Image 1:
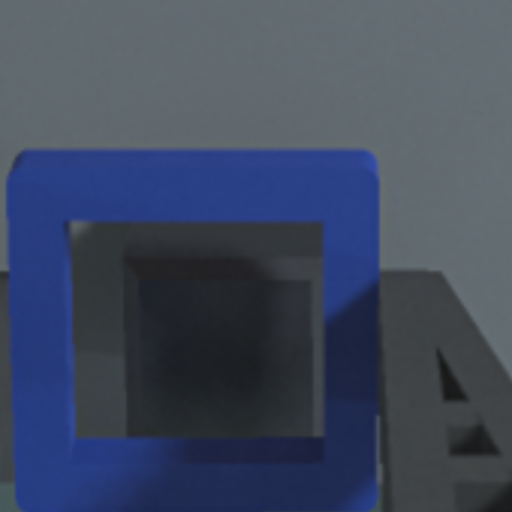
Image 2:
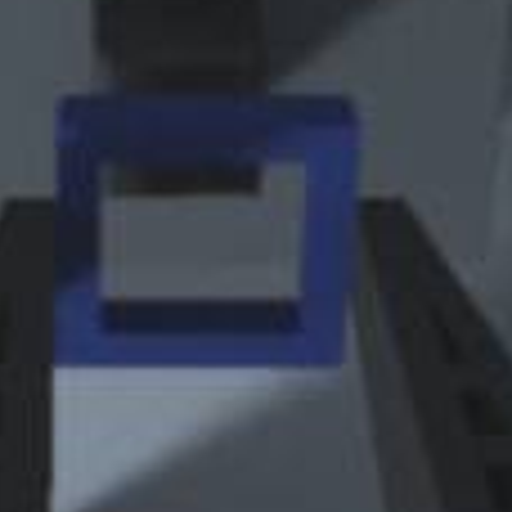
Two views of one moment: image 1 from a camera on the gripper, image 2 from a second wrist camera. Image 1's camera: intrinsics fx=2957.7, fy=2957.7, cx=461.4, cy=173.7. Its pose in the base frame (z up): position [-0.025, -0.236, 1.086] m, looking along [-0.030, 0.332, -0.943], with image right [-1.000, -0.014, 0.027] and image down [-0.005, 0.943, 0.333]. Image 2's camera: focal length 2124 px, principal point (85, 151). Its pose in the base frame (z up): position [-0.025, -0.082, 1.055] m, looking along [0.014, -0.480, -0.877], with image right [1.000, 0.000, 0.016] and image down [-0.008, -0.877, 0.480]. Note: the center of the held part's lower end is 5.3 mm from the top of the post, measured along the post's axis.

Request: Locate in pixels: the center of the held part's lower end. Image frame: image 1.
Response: (198, 320)

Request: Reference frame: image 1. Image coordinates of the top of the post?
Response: (226, 359)

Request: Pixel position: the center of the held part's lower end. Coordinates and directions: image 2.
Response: (201, 217)

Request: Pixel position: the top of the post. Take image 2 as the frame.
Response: (180, 129)

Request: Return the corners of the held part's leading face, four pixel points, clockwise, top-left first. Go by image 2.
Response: (55, 92), (356, 93), (337, 333), (57, 333)

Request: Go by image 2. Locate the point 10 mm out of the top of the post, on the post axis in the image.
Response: (187, 192)

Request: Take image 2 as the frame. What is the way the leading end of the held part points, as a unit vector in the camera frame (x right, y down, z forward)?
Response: [0.00, -0.54, 0.84]

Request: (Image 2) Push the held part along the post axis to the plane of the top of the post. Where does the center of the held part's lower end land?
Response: (197, 184)

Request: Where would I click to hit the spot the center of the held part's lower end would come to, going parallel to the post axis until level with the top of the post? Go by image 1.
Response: (202, 289)

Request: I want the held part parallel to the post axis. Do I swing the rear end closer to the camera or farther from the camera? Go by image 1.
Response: Farther

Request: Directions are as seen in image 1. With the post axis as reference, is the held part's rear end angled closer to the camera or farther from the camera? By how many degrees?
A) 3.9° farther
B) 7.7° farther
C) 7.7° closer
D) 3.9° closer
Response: D

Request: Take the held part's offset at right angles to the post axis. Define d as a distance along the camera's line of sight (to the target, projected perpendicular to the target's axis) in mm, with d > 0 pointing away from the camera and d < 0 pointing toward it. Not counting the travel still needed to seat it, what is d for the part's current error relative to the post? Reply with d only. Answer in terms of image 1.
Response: -4.7

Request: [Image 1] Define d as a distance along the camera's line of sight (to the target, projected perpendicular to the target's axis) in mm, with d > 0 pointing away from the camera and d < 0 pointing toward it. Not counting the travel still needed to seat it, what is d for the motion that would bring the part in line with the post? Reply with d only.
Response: 4.7

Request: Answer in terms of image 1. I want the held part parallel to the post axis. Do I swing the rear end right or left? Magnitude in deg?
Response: 0.5° left

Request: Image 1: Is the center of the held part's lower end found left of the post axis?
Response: Yes

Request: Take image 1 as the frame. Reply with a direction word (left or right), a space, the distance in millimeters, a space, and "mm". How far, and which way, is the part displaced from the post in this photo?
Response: left 2.1 mm
